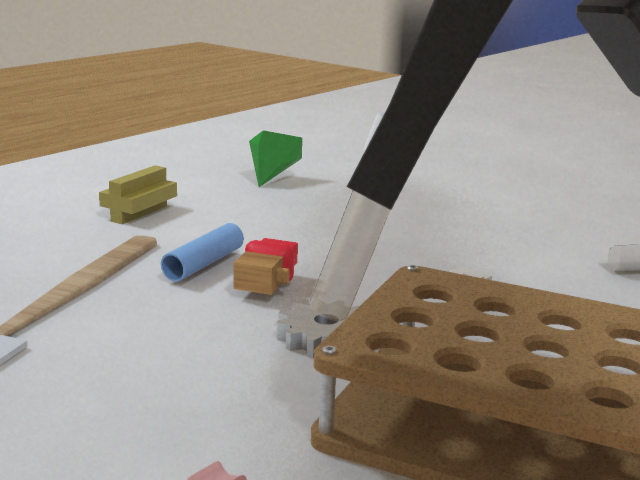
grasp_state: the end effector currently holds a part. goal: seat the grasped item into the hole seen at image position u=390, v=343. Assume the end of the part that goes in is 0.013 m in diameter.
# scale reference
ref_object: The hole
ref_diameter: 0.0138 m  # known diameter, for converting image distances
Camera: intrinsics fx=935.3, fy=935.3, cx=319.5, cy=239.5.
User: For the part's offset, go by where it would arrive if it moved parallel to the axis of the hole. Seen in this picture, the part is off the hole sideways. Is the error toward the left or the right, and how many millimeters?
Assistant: Toward the left, 21 mm
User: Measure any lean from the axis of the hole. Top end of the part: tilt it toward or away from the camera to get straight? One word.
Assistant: toward
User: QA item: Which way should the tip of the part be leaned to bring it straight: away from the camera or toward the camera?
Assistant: The tip should be leaned 3° away from the camera.
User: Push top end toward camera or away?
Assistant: toward
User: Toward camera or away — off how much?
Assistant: 7 mm toward the camera.
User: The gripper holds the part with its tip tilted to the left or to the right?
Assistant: The tip is tilted to the left.
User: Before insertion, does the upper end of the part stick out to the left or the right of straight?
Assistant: right
